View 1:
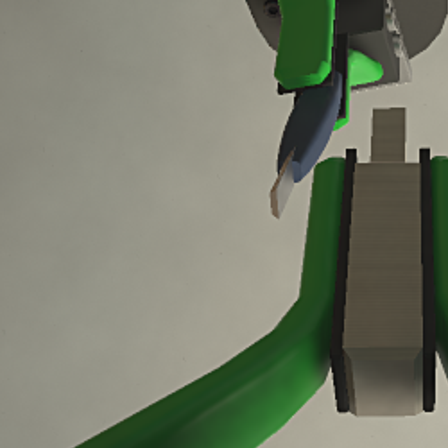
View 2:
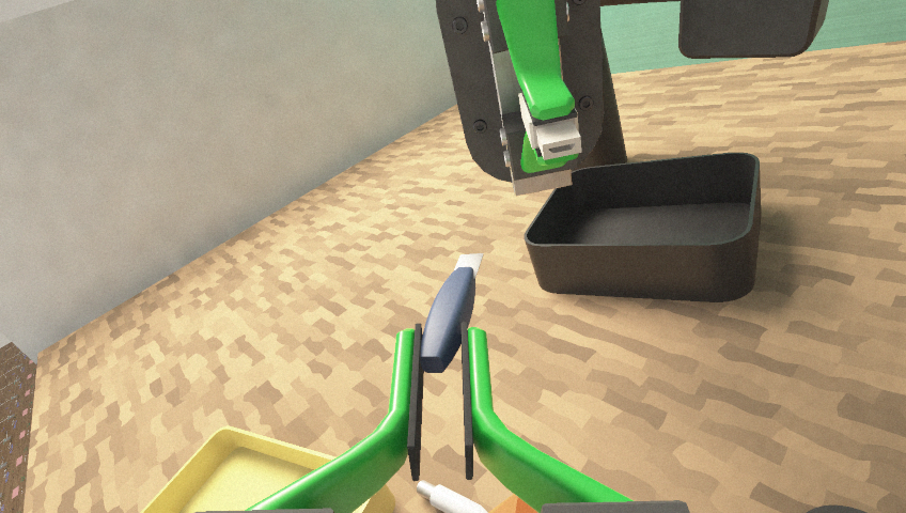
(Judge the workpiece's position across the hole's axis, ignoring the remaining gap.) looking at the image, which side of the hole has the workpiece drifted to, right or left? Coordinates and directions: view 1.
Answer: left
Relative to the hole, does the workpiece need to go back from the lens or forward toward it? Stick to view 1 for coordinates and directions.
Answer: Forward toward the lens, 26.7 mm.
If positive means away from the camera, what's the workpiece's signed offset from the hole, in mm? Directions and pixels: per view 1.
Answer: +26.7 mm
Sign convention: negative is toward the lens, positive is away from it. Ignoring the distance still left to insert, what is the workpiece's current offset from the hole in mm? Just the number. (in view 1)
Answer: 26.7
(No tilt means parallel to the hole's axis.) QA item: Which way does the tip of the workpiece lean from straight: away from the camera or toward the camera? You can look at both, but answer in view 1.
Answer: The tip leans 11° toward the camera.
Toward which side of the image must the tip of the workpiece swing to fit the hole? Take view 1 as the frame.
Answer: Right
